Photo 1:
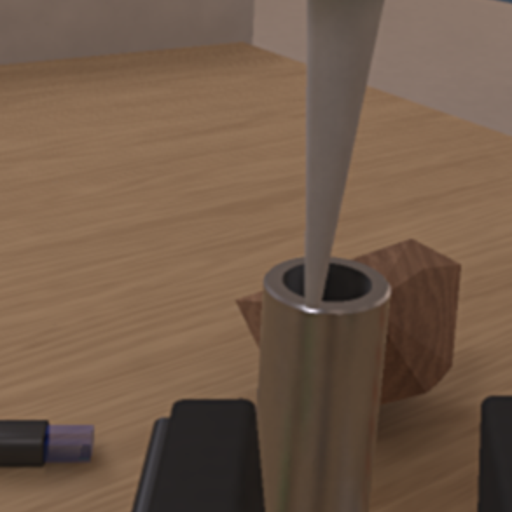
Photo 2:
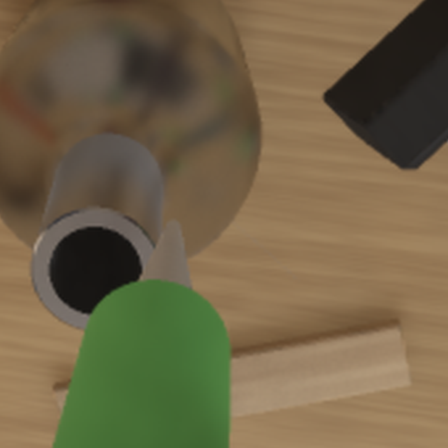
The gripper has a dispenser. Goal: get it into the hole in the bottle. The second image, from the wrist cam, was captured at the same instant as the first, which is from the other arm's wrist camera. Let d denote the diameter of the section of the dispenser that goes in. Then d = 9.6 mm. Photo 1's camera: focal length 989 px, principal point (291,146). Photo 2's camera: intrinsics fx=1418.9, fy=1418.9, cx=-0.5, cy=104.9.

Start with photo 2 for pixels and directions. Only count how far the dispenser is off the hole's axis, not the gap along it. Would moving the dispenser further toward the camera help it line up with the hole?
No
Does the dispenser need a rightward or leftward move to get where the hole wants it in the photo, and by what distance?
Leftward, 10 mm
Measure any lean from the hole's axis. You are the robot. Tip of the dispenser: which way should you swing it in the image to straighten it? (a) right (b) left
b
